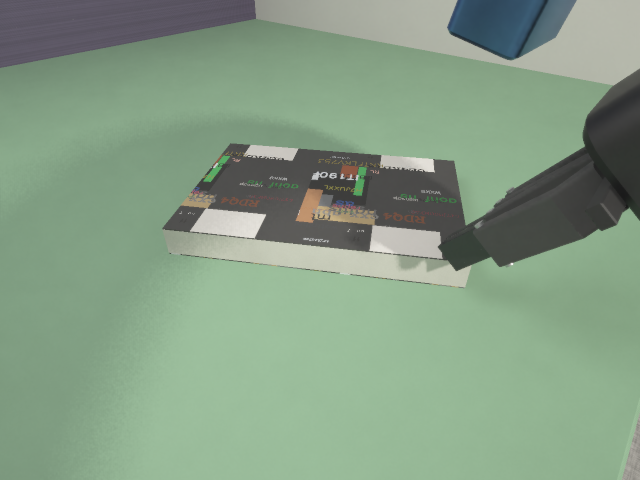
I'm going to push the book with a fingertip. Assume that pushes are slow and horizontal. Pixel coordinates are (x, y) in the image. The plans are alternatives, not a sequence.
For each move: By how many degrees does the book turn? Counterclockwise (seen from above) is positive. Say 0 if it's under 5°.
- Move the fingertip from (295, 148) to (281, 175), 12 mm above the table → 17
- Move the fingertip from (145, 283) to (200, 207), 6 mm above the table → -21
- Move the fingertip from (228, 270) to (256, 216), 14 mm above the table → -16
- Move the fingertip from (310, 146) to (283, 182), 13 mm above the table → 21
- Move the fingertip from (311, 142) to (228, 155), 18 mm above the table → 14
